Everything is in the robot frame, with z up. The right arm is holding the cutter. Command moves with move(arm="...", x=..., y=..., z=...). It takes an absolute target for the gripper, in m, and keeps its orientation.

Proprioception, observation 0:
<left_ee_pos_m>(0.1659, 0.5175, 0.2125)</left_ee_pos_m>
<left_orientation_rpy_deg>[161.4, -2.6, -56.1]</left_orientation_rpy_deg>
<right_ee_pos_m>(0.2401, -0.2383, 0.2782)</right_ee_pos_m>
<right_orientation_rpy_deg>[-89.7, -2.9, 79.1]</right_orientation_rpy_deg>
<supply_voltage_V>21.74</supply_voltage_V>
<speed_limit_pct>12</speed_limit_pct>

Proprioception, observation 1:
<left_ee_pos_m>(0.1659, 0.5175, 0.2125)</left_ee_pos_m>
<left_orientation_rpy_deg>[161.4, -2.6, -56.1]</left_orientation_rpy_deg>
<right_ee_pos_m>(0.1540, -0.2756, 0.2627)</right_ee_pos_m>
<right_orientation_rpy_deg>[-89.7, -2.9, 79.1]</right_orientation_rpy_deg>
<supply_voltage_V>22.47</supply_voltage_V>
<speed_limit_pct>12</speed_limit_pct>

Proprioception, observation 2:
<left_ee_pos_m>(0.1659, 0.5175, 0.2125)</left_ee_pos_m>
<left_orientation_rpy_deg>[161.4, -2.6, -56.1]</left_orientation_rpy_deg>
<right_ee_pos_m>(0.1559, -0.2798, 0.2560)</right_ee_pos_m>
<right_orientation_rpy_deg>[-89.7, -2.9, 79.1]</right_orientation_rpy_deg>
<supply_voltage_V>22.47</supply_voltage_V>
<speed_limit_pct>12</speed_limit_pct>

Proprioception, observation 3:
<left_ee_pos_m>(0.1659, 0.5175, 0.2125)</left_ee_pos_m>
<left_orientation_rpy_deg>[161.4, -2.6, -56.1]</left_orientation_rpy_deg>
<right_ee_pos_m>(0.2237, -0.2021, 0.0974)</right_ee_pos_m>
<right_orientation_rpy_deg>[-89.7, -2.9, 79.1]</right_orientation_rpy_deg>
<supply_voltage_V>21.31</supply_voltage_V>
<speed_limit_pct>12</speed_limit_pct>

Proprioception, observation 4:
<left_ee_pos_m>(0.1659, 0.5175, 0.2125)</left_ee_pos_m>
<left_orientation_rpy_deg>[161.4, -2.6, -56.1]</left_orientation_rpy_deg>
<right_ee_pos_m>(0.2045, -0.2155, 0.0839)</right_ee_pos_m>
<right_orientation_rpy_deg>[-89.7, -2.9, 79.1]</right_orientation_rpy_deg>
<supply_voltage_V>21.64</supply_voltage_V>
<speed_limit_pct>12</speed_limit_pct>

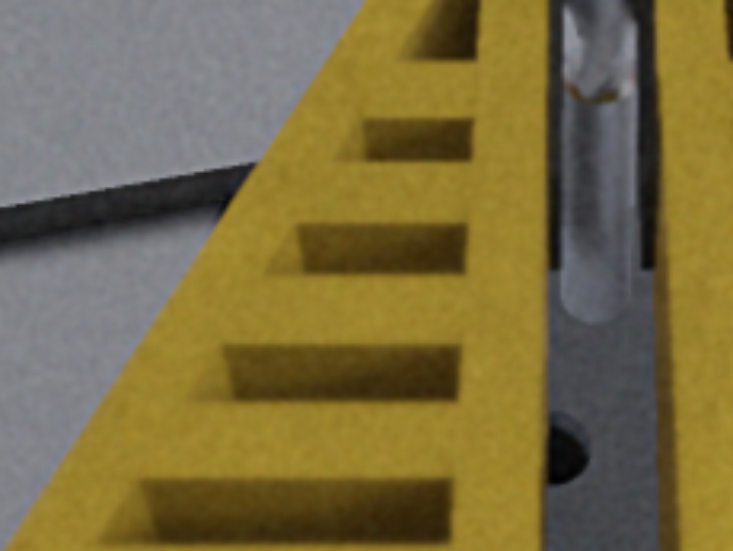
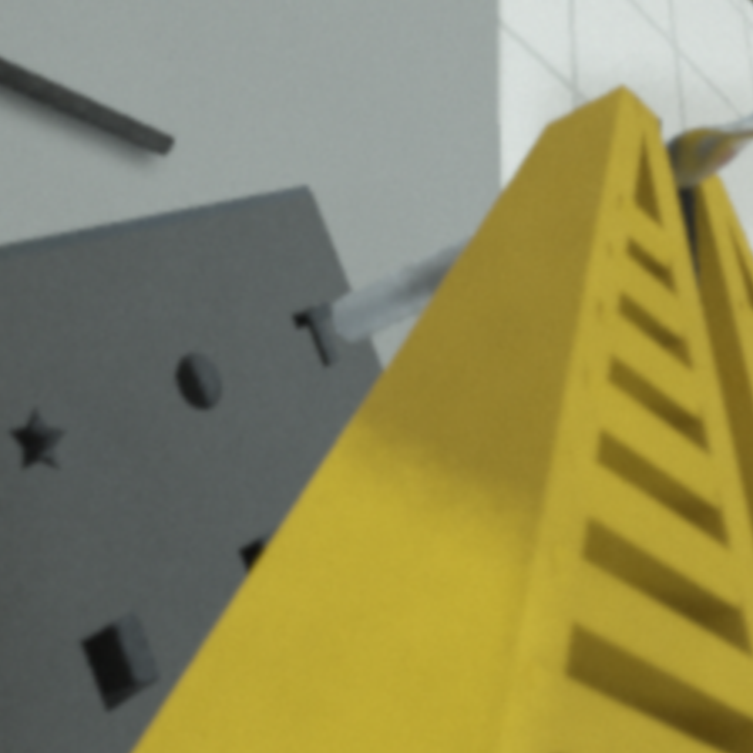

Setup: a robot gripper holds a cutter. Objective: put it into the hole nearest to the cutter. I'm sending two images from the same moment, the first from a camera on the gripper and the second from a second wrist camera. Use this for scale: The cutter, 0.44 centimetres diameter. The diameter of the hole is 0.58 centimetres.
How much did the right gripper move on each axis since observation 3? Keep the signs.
(-0.0192, -0.0134, -0.0135)
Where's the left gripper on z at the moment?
0.2125 m
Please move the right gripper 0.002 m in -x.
move(arm="right", x=0.2025, y=-0.2155, z=0.0839)
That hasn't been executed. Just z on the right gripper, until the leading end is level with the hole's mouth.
move(arm="right", x=0.2045, y=-0.2155, z=0.0673)
